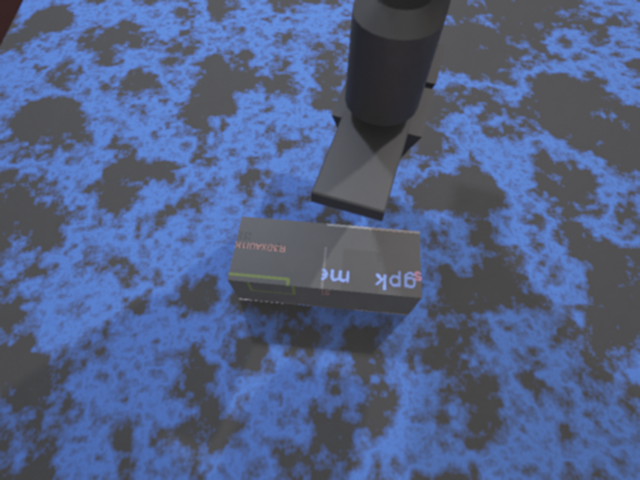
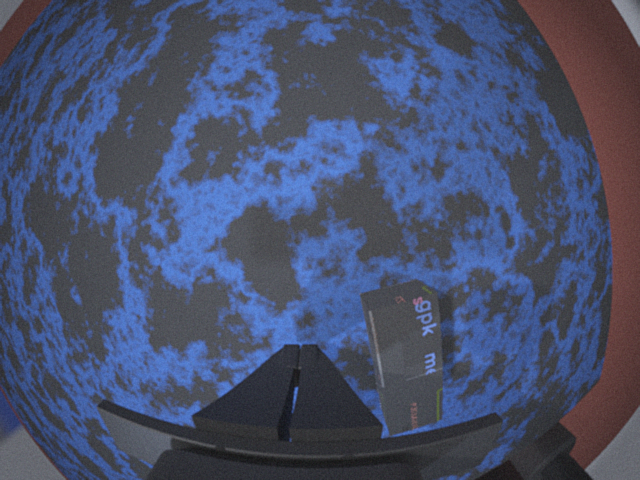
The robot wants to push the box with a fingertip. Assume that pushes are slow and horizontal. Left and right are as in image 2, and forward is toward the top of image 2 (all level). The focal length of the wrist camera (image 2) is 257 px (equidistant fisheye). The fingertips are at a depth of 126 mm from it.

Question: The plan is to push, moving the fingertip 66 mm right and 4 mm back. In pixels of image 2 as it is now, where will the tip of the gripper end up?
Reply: (420, 354)

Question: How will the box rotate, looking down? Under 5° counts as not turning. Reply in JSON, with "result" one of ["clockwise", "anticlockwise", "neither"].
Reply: {"result": "clockwise"}
